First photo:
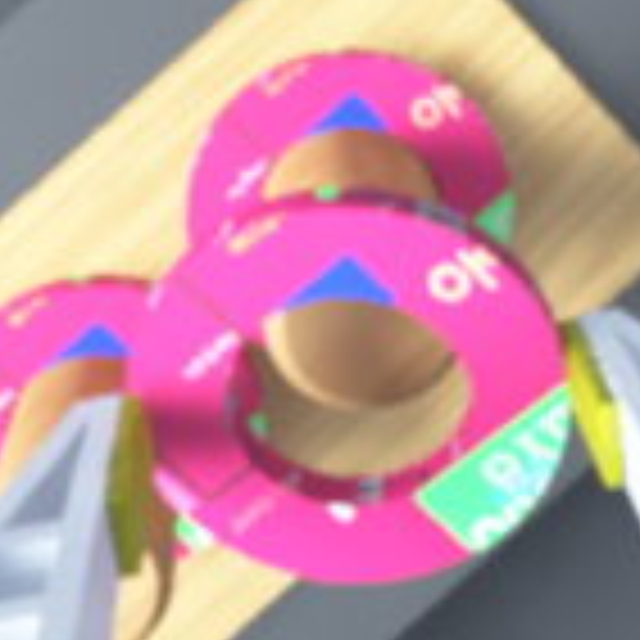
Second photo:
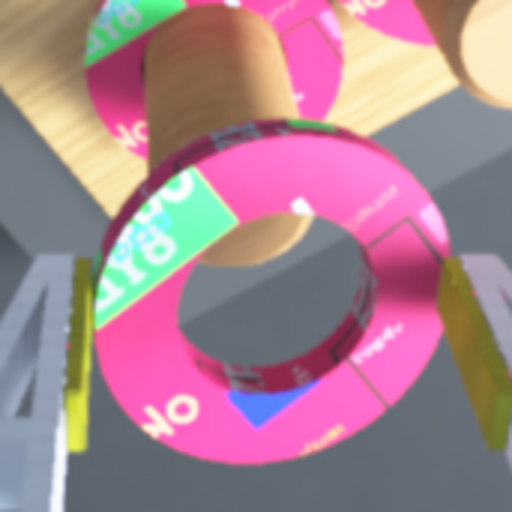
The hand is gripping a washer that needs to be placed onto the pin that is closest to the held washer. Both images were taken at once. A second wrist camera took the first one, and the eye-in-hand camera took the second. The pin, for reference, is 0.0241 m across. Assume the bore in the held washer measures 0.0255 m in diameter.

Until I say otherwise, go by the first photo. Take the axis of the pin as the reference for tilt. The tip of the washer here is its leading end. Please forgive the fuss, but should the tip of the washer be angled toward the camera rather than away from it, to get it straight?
No
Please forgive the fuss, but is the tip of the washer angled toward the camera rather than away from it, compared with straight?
Yes
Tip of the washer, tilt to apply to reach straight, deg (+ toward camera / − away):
-7°
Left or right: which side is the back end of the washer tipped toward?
Left
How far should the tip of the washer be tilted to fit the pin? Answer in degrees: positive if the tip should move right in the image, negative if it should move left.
-10°
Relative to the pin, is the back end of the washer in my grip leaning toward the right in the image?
No
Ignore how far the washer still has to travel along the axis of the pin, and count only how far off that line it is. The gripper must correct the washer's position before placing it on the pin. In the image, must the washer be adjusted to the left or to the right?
To the right
